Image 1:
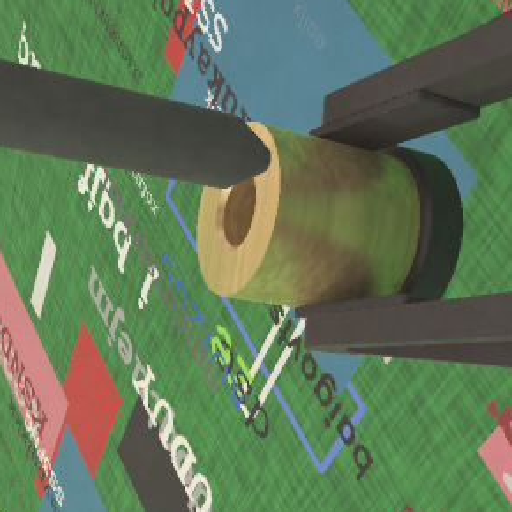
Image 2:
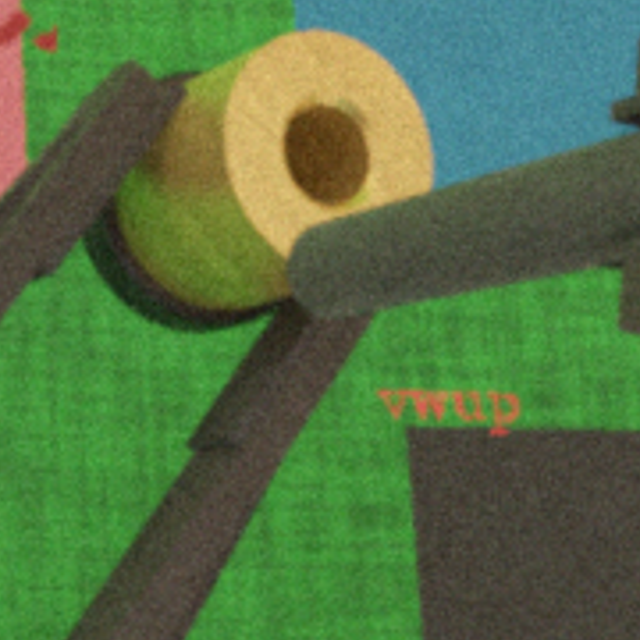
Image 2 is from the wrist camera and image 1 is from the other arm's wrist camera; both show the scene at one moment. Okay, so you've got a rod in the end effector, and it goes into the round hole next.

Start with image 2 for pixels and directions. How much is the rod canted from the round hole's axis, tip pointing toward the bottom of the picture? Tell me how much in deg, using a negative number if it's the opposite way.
-1

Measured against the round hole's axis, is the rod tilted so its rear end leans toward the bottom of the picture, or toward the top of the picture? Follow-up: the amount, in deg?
down, 1°

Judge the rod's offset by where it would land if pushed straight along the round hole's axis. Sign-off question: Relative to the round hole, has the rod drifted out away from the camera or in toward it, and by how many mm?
In toward the camera, 9 mm

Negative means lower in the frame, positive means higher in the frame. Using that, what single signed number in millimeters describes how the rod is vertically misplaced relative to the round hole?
-9 mm

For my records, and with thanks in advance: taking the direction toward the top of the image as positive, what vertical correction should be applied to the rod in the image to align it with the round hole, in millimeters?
+9 mm

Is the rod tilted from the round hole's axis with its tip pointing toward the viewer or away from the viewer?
away

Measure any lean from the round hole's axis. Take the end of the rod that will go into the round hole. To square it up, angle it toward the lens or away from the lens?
Toward the lens
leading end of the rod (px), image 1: (263, 159)
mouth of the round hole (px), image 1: (235, 209)
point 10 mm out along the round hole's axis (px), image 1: (161, 194)
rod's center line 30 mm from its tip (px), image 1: (13, 106)
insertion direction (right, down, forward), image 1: [0.88, 0.11, 0.47]
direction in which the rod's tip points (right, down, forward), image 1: [0.81, 0.05, 0.58]
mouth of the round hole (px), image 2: (331, 153)
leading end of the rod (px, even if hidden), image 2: (305, 276)
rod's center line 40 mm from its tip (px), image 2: (556, 215)
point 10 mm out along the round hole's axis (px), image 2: (396, 128)
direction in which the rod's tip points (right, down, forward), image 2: [-0.48, 0.02, 0.88]
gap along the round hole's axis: 3 mm
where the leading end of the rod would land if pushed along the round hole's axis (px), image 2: (283, 282)
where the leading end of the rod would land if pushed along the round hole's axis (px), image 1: (289, 166)

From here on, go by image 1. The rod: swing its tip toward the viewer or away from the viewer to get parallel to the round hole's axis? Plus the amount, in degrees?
toward, 8°
